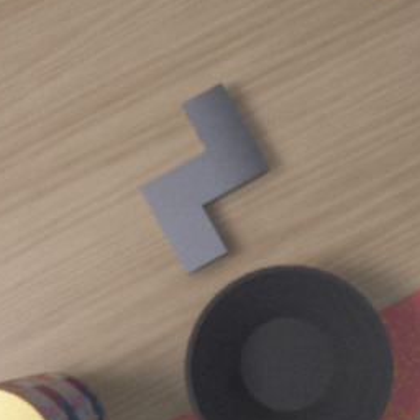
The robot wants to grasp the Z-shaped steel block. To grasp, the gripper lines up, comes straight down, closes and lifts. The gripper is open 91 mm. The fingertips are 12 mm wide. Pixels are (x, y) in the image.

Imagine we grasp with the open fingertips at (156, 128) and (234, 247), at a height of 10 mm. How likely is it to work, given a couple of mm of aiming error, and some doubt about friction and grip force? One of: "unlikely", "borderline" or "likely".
borderline
